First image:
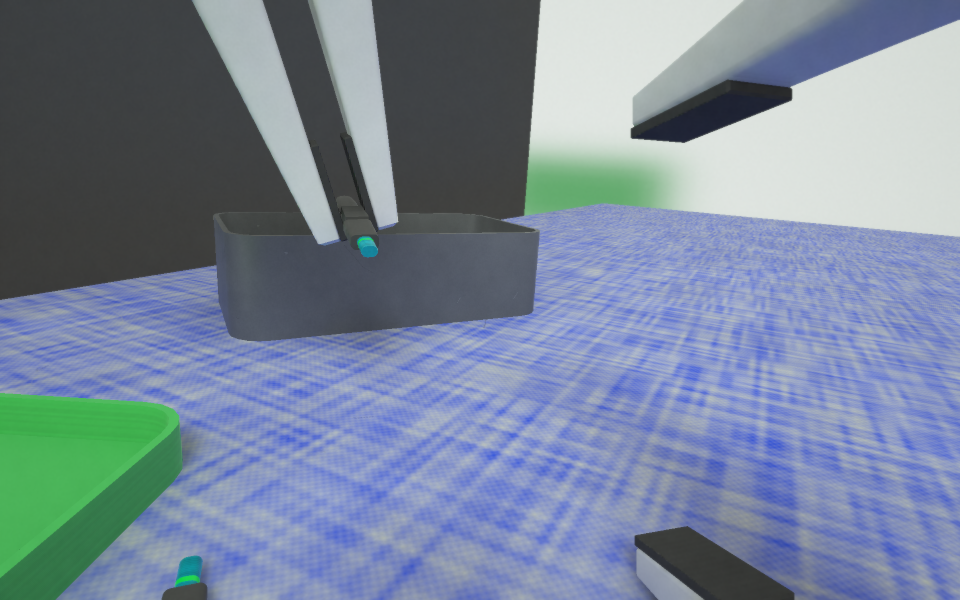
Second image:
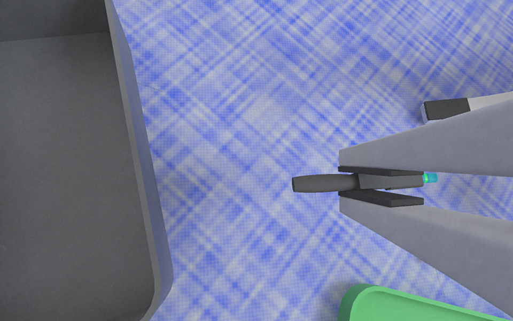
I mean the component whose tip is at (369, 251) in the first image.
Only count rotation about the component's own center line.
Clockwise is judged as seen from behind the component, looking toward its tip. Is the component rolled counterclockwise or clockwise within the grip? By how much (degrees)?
counterclockwise, 14°

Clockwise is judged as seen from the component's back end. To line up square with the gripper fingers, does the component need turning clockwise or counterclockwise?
clockwise

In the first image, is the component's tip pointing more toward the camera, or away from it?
toward

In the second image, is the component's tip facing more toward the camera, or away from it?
away

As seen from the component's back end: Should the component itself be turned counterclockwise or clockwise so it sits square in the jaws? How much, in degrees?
clockwise, 14°
